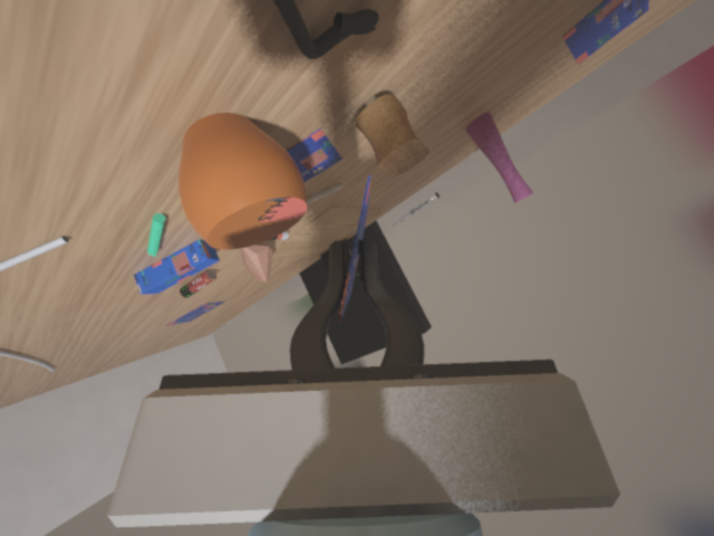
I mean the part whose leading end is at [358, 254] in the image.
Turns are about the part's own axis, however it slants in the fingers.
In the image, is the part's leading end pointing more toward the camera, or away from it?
away

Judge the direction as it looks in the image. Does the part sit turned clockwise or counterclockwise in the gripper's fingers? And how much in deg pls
clockwise, 14°
